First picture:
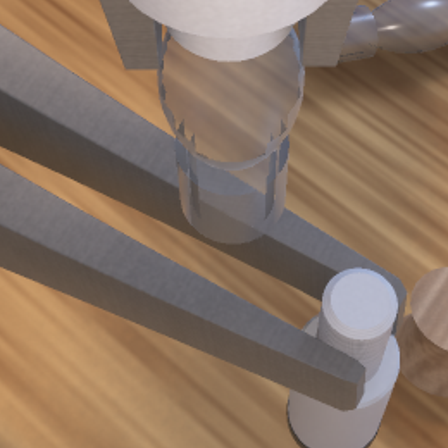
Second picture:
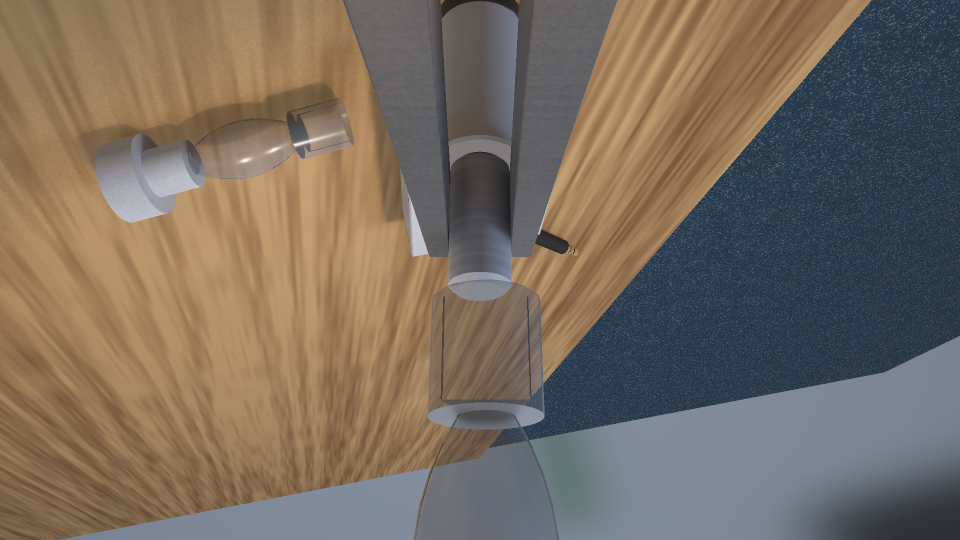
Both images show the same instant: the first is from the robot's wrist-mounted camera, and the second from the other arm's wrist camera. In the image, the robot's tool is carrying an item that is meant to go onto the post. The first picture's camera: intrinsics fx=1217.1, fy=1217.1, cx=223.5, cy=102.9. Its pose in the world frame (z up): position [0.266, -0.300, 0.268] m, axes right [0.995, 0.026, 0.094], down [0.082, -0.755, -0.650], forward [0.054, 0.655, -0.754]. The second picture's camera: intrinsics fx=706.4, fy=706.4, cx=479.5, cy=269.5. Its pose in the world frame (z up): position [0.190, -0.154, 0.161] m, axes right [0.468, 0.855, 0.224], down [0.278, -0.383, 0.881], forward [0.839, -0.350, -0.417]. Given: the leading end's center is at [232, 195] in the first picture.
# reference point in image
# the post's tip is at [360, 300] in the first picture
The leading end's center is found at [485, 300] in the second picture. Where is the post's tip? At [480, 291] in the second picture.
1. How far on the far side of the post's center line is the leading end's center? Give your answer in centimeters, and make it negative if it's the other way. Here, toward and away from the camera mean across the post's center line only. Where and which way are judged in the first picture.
1.00

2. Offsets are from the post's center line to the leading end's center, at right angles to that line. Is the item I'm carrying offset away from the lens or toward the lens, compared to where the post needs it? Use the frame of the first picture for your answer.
It's offset away from the lens.

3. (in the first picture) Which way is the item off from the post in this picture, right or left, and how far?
Left, 20.7 mm

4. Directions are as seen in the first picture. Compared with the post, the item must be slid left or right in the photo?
Right

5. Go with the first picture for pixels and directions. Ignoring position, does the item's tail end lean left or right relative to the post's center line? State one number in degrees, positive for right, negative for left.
0.0
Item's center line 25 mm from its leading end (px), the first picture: [231, 115]
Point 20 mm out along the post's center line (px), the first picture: [372, 250]
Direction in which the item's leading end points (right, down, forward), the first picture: [0.01, 0.49, 0.87]
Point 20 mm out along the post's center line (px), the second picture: [480, 400]
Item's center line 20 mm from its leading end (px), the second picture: [486, 440]
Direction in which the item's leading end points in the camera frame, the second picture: [0.00, -0.91, 0.42]
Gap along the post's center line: 1.13 cm
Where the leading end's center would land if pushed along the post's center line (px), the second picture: [485, 231]
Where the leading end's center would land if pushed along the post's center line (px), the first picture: [233, 226]
